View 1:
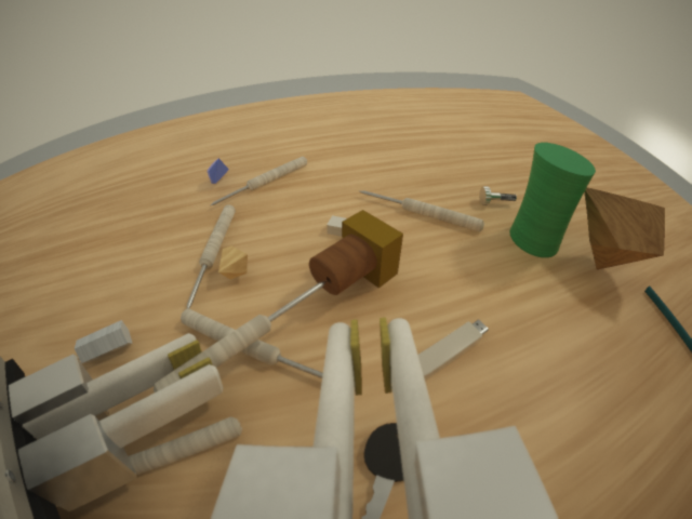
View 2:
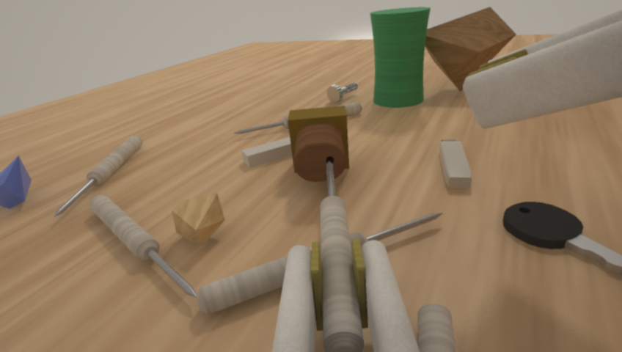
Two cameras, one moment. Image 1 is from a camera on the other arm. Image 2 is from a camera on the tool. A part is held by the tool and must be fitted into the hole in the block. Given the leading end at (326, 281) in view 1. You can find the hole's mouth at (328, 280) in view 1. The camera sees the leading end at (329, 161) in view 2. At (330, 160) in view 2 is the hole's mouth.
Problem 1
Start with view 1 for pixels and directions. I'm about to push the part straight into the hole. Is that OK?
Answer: Yes. It's lined up and straight, so push it straight in.
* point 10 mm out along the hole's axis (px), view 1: (313, 290)
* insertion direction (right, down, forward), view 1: [0.73, -0.48, 0.50]
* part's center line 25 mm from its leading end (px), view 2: (331, 189)
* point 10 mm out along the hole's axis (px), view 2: (330, 170)
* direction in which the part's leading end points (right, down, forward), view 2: [0.01, -0.47, 0.88]
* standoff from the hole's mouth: 1.1 mm
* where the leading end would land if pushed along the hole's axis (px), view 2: (329, 160)
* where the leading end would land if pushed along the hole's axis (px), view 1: (328, 279)
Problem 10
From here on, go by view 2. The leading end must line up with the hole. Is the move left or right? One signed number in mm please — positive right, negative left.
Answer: 0.4
